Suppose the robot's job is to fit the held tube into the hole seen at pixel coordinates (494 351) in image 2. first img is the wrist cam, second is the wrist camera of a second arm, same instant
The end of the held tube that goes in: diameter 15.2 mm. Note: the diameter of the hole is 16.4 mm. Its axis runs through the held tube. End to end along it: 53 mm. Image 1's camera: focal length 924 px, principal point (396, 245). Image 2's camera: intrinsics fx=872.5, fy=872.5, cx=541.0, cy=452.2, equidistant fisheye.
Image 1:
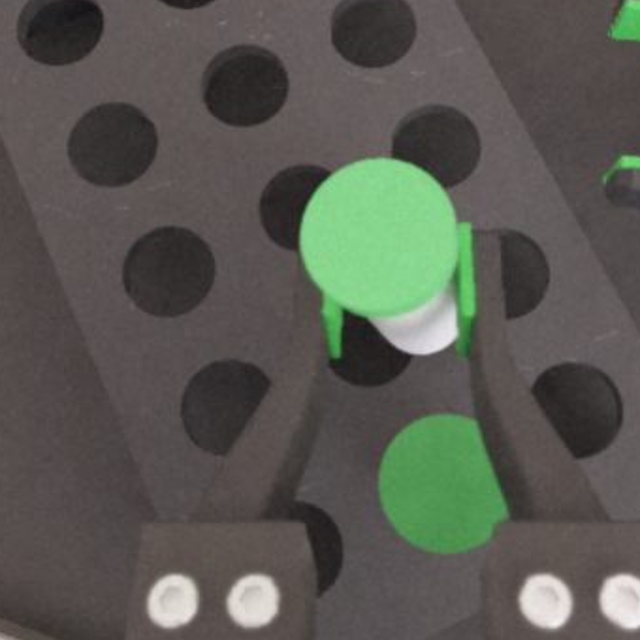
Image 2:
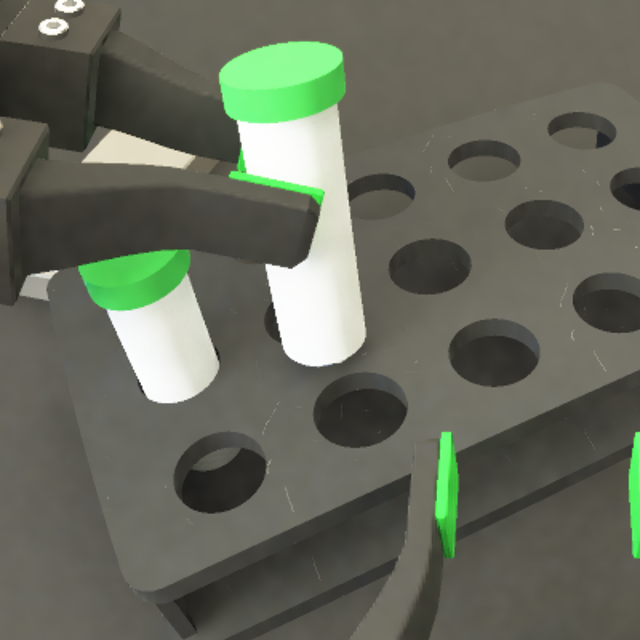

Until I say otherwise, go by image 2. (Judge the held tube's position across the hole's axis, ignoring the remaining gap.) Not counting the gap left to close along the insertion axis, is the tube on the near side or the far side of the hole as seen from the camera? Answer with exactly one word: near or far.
far
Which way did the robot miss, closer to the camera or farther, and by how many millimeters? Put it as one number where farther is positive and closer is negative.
+6.0 mm
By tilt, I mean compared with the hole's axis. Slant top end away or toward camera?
toward
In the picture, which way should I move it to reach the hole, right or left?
right
